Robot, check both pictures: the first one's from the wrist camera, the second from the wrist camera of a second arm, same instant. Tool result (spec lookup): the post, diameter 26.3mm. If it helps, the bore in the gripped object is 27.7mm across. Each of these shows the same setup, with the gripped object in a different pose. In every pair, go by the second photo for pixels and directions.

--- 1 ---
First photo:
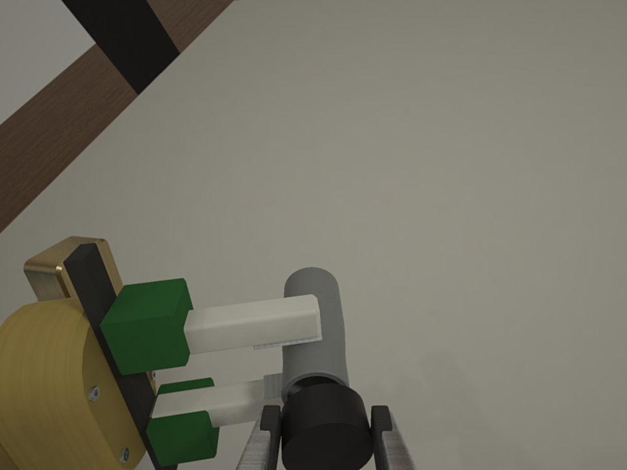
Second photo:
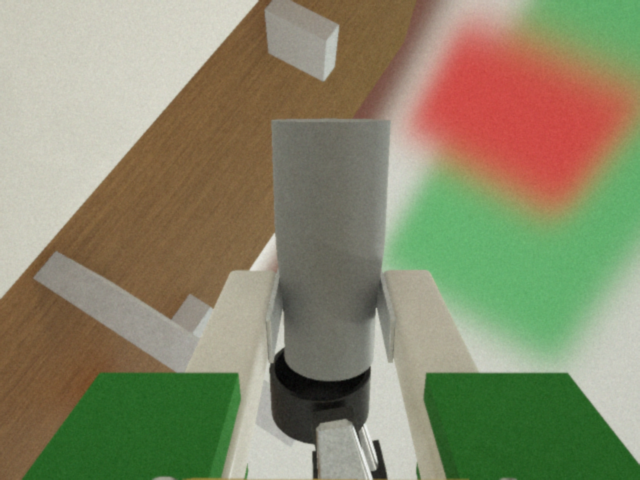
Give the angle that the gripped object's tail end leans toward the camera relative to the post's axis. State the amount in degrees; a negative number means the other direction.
-4
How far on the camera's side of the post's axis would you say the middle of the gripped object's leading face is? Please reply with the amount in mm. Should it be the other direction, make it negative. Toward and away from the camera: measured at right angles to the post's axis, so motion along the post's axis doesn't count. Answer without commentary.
-2.2

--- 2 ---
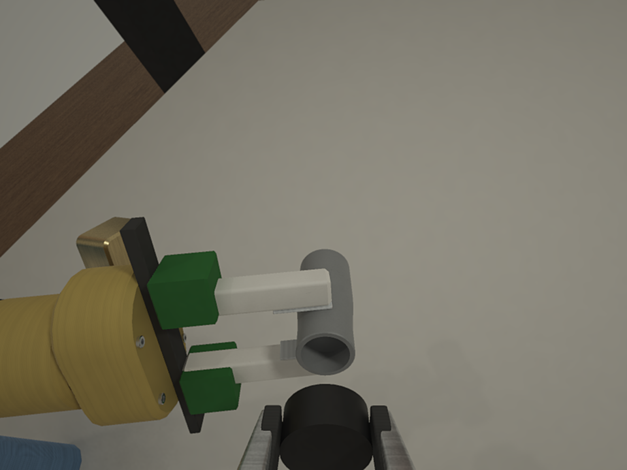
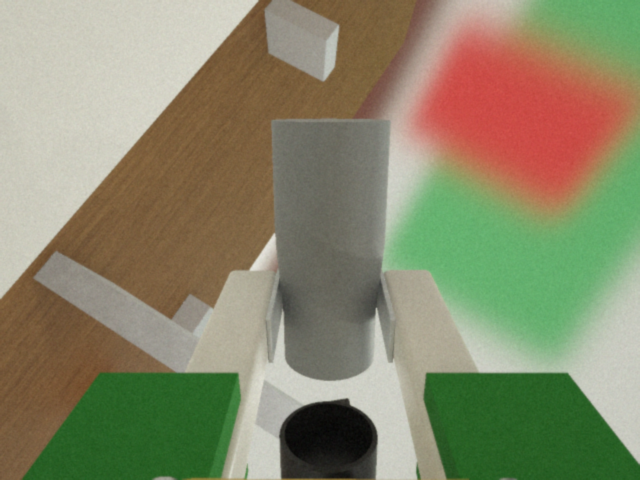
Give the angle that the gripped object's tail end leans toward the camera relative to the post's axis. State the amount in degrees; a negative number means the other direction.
0
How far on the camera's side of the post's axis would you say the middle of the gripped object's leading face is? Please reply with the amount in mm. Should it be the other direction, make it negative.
0.0

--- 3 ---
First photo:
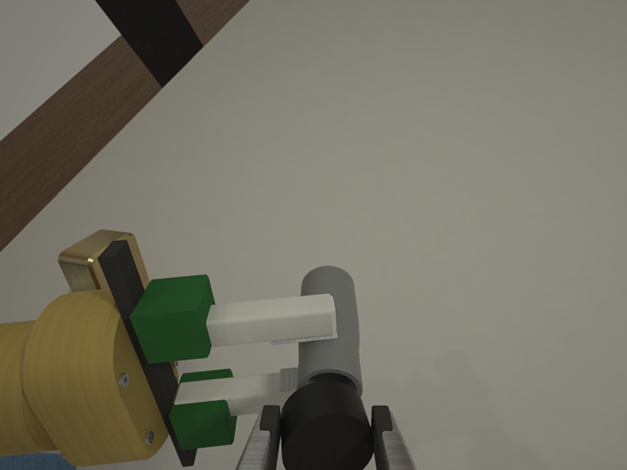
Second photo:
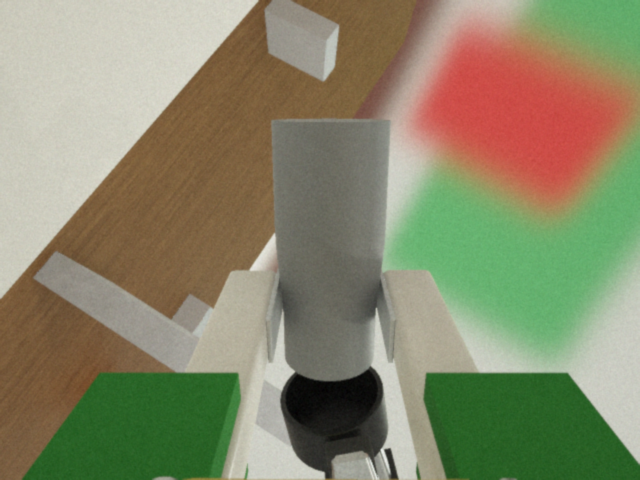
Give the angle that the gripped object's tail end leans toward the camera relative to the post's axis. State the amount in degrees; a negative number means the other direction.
-9
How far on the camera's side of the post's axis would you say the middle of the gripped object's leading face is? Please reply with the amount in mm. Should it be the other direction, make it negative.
2.8
